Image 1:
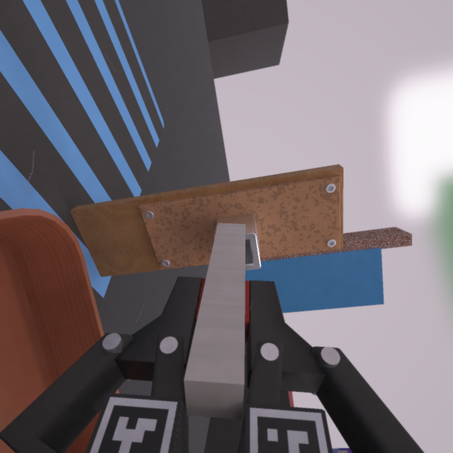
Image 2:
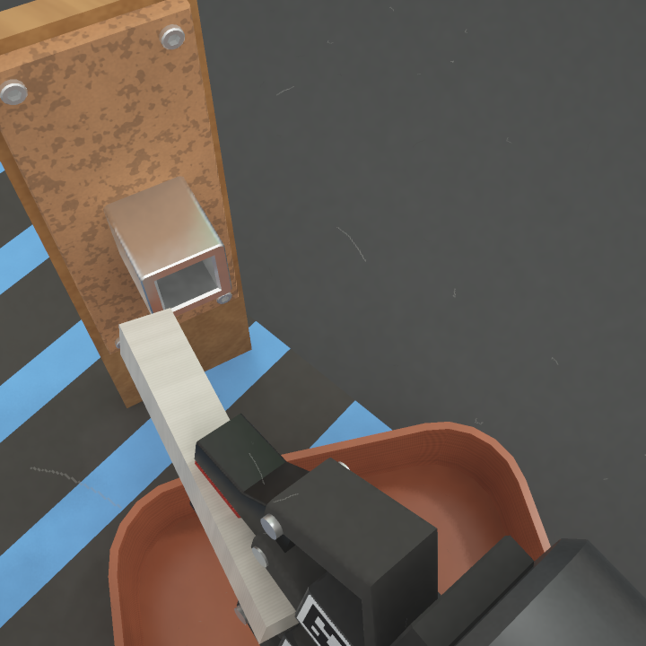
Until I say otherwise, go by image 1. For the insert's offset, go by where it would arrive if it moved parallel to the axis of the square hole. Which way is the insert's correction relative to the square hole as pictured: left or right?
Right
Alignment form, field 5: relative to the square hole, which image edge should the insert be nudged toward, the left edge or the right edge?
Right edge
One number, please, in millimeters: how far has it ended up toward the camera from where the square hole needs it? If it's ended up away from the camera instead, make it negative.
+14 mm
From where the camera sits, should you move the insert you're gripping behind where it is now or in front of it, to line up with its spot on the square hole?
Behind
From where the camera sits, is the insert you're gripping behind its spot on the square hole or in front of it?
In front
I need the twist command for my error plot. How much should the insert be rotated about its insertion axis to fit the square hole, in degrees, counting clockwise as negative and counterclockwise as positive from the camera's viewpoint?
11.3°
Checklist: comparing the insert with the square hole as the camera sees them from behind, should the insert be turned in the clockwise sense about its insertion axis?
No
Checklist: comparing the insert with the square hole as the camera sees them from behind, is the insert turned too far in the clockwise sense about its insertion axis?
Yes
